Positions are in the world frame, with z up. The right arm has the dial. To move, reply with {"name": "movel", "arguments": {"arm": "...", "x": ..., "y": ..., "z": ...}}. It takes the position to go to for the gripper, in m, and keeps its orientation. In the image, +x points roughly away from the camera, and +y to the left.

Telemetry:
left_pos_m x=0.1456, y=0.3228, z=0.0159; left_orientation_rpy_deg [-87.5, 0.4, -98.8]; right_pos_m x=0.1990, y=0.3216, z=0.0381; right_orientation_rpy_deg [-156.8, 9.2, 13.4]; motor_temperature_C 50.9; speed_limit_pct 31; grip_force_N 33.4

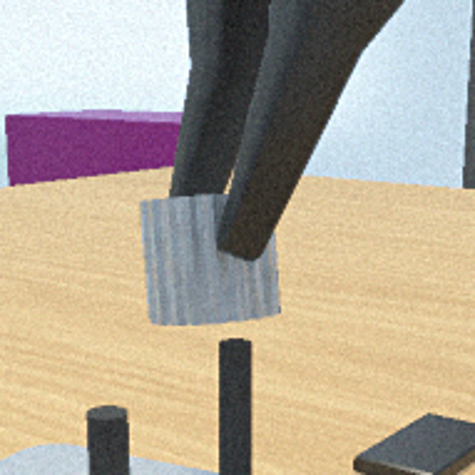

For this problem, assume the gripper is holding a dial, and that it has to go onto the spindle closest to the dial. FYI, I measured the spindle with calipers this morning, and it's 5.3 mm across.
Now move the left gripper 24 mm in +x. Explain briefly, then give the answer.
Now at x=0.1456, y=0.3228, z=0.0159
Move by x=0.0240, y=0.0000, z=0.0000
x: 0.1456 + 0.0240 = 0.1696
y: 0.3228 + 0.0000 = 0.3228
z: 0.0159 + 0.0000 = 0.0159
Answer: {"name": "movel", "arguments": {"arm": "left", "x": 0.1696, "y": 0.3228, "z": 0.0159}}
